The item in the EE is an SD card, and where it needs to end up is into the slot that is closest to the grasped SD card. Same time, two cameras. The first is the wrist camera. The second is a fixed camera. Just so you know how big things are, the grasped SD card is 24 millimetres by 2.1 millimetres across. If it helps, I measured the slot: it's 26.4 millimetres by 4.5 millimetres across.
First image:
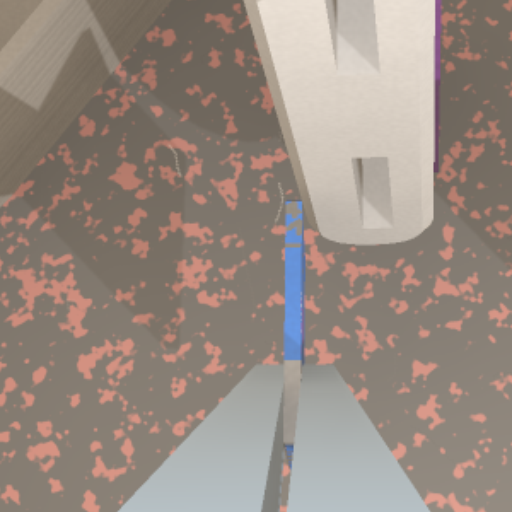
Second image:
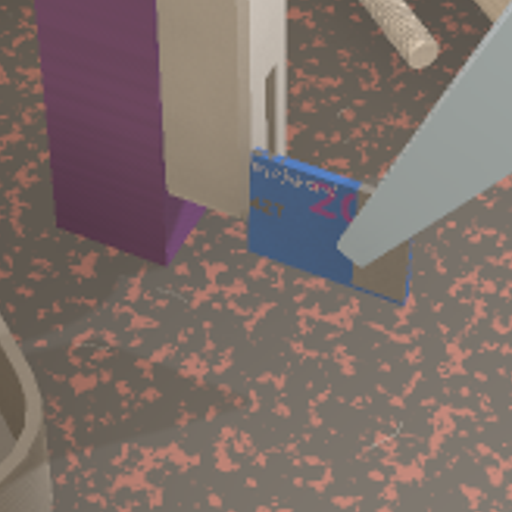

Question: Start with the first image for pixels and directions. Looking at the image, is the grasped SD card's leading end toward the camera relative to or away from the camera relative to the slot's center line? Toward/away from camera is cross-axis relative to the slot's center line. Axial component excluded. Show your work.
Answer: The first image: leading end at x=296, y=229, slot at x=374, y=195
The second image: leading end at x=251, y=199, slot at x=271, y=122
Let g be the gap along the axis, d the offset away from the first image's camera, and s the offset to the right in the first image
s ≈ -10.6 mm
In the first image it looks 4.6 mm out along the axis: 0.94 g + 0.35 d + 0.01 s = 4.6
In the second image it looks 14.7 mm across the axis (down is positive): 0.73 d - 0.68 s = 14.7
Solving: g = 1.2 mm, d = 10.3 mm
So: away

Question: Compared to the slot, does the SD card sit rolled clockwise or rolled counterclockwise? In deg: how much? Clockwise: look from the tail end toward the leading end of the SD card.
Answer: clockwise, 5°

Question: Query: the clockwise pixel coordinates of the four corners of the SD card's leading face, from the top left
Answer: x=285, y=199, x=301, y=199, x=305, y=256, x=291, y=256

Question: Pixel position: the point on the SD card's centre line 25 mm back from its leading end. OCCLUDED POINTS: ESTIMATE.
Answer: x=294, y=406

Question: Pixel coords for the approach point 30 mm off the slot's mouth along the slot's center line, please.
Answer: x=376, y=420

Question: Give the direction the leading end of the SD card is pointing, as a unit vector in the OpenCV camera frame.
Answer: [0.00, -0.96, 0.27]

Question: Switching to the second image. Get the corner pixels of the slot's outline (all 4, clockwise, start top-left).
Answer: x=276, y=62, x=276, y=164, x=266, y=179, x=265, y=77

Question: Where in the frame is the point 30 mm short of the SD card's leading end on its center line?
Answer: x=400, y=251

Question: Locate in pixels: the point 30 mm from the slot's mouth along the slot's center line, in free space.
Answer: x=419, y=171

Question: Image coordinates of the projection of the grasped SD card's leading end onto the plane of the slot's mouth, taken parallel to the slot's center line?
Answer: x=245, y=197

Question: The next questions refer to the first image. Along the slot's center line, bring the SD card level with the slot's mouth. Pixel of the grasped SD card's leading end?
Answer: x=296, y=221
